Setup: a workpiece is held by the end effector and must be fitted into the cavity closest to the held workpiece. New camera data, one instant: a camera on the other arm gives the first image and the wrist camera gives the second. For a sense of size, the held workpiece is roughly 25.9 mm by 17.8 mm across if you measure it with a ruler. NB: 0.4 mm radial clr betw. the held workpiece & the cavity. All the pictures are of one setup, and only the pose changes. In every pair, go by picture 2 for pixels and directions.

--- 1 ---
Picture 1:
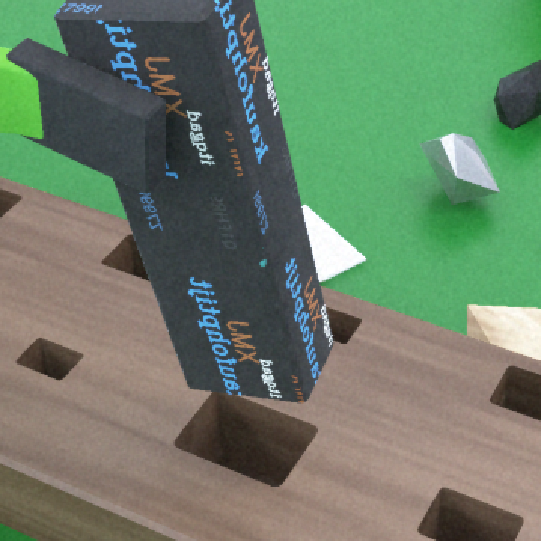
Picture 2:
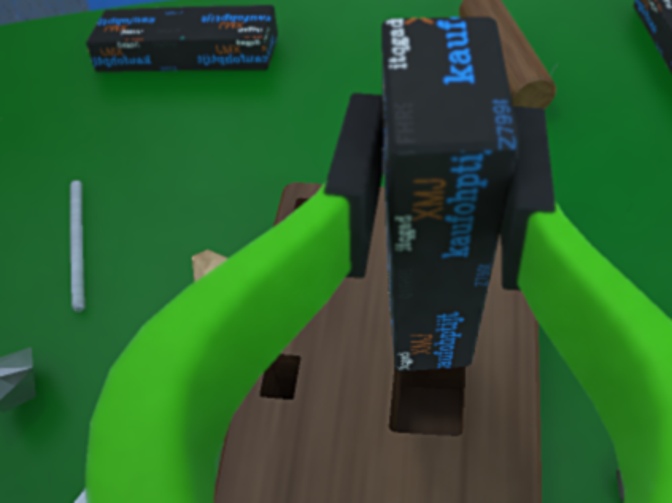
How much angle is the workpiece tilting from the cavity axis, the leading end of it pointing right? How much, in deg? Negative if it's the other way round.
-2
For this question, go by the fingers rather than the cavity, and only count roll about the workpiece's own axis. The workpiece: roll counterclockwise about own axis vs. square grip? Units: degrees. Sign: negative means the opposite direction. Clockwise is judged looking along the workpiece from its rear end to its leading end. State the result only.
9
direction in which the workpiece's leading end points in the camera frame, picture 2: [-0.11, 0.56, 0.82]

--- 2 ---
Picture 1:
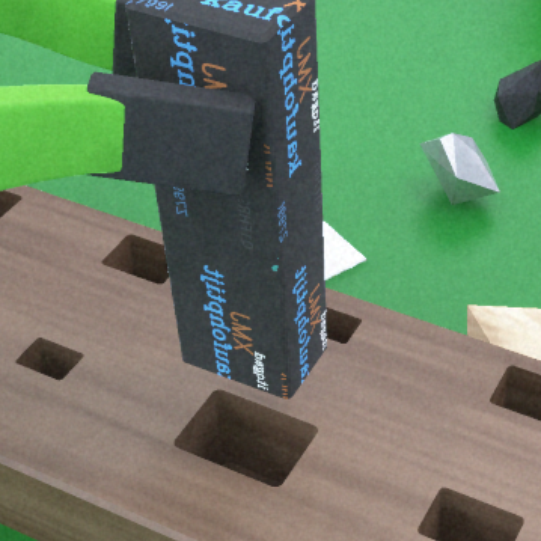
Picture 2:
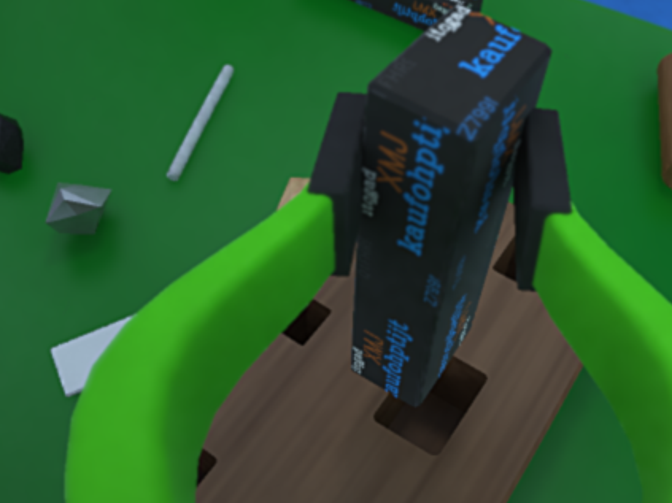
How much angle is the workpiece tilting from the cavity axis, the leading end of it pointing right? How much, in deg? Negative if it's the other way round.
0
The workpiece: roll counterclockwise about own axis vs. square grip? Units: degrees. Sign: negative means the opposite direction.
-27
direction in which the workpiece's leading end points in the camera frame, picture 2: [-0.18, 0.66, 0.73]

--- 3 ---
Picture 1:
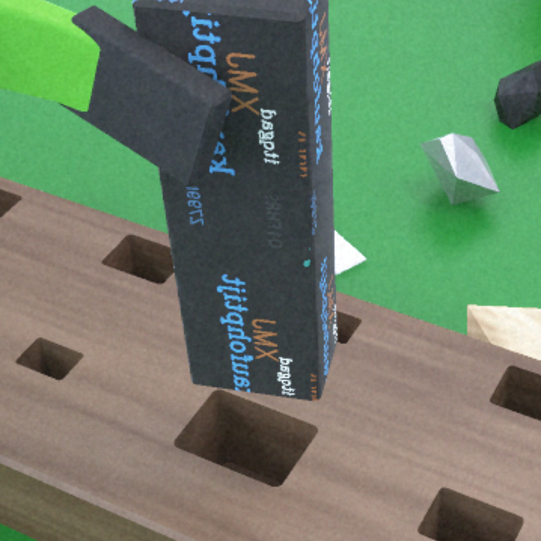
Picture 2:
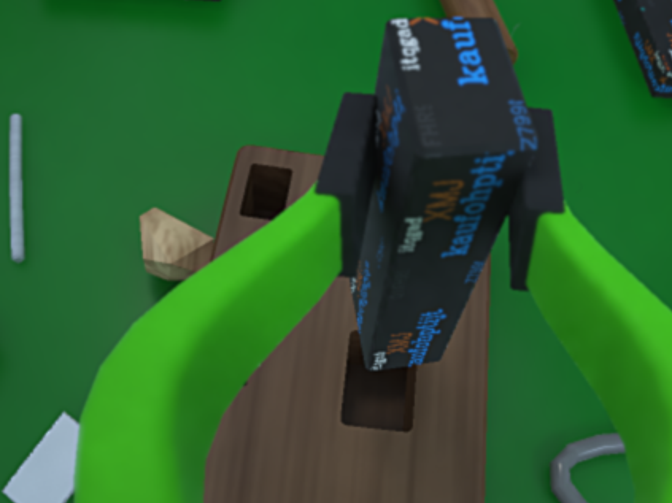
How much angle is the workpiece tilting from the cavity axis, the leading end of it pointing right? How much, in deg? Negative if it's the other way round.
0
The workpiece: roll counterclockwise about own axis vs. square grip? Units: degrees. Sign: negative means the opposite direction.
16
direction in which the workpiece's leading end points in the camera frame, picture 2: [-0.23, 0.55, 0.81]
